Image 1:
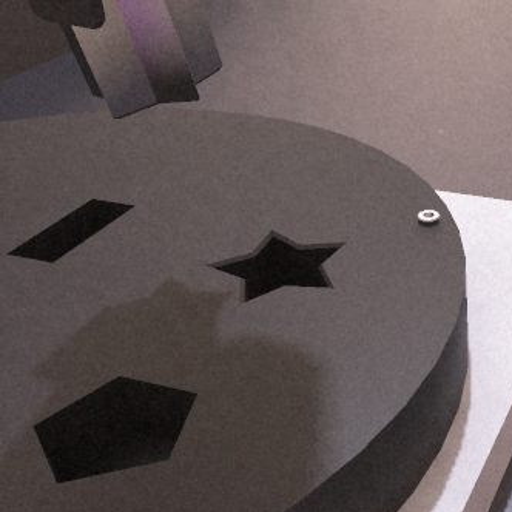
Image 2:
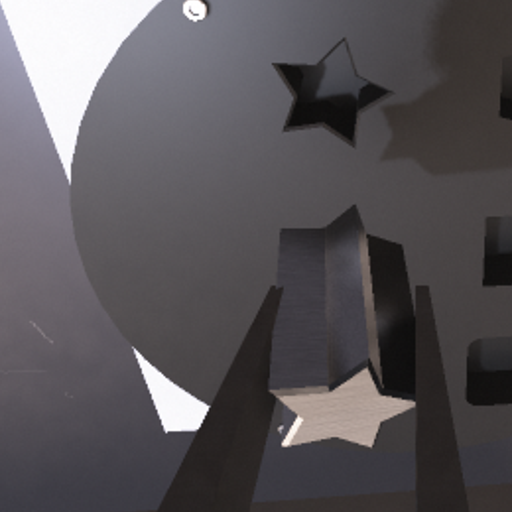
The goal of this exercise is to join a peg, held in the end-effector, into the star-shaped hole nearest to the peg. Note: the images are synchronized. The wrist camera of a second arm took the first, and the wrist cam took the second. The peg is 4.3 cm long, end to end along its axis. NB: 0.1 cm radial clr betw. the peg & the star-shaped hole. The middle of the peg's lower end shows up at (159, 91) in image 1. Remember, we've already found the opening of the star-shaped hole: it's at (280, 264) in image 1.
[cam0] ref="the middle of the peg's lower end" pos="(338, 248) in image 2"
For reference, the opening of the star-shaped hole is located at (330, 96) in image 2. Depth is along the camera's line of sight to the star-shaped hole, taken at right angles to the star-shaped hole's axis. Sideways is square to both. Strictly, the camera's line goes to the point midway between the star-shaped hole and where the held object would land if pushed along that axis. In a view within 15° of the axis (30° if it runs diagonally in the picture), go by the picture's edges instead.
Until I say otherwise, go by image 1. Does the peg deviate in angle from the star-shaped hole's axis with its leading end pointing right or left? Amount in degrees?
right, 7°

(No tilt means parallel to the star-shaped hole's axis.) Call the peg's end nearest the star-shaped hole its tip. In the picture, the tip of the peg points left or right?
right

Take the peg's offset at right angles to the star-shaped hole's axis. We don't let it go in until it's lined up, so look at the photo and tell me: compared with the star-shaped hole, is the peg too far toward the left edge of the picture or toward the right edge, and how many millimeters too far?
Toward the left edge, 19.3 mm

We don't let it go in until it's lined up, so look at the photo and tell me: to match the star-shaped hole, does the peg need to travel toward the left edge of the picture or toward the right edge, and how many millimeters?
Toward the right edge, 19.3 mm

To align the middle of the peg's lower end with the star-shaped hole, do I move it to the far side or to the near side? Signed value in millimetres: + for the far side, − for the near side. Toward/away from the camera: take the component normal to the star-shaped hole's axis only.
-10.6

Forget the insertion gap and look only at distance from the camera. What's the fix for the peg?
Move it toward the camera.

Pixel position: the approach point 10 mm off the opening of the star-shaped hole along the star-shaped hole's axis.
(273, 231)

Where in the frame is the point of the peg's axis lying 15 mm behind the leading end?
(133, 27)

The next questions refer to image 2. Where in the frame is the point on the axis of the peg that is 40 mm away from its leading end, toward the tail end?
(345, 397)

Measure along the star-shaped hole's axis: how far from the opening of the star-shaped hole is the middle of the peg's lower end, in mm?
46.4 mm

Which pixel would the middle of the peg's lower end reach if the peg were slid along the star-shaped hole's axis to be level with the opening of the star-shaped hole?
(346, 154)

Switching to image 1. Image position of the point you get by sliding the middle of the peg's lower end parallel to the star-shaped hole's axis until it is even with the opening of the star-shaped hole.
(204, 258)

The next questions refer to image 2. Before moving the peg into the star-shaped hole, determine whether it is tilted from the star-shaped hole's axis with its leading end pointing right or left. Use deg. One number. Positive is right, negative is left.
-6
